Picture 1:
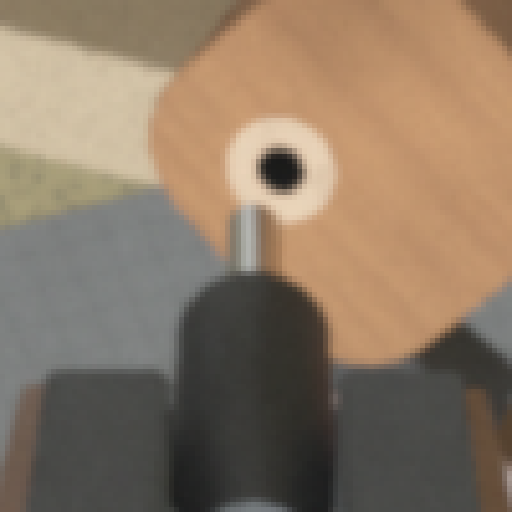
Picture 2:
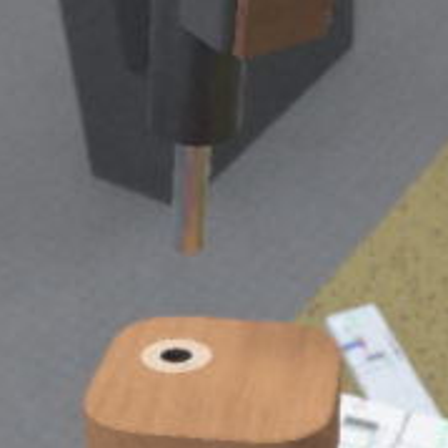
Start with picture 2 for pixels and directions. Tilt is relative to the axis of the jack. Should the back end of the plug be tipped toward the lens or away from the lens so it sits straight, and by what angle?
Away from the lens, 14°

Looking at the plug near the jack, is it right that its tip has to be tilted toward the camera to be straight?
Yes

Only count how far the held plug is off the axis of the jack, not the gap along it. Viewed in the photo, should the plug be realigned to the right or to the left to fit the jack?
Left

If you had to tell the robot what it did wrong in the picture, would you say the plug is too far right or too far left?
I'd say it's too far right.

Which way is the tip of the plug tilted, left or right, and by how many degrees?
Left, 3 degrees

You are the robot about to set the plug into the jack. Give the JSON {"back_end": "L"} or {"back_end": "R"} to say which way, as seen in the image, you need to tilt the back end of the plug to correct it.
{"back_end": "L"}
